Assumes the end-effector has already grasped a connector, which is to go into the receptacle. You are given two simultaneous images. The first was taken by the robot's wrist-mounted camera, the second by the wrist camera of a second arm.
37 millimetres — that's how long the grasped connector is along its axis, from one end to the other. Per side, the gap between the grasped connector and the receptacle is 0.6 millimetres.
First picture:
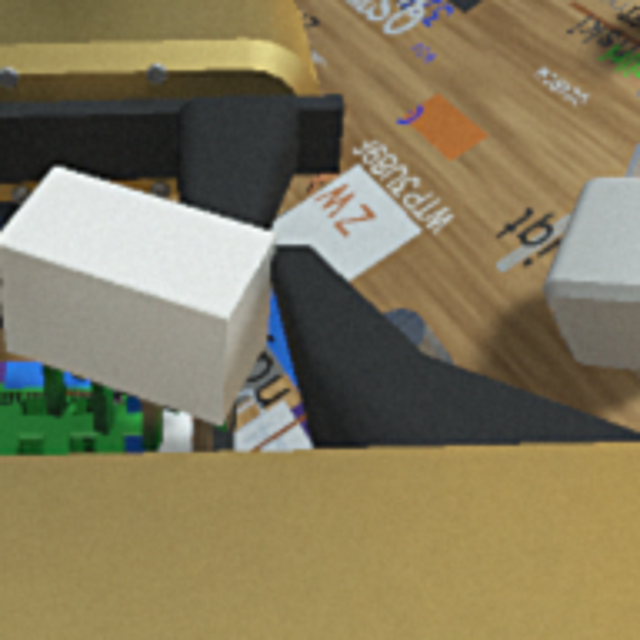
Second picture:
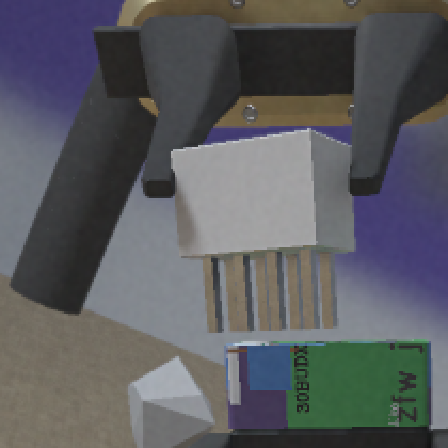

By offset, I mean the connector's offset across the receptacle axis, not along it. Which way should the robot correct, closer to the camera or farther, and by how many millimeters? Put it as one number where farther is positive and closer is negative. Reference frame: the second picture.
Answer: -2.4 mm

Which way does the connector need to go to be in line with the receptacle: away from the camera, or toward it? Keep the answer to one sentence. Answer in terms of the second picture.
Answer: It needs to go toward the camera.

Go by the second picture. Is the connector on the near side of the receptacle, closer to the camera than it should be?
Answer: No

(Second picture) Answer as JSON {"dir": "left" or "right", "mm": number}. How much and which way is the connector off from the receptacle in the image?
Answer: {"dir": "left", "mm": 12.5}

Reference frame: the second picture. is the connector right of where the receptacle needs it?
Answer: no
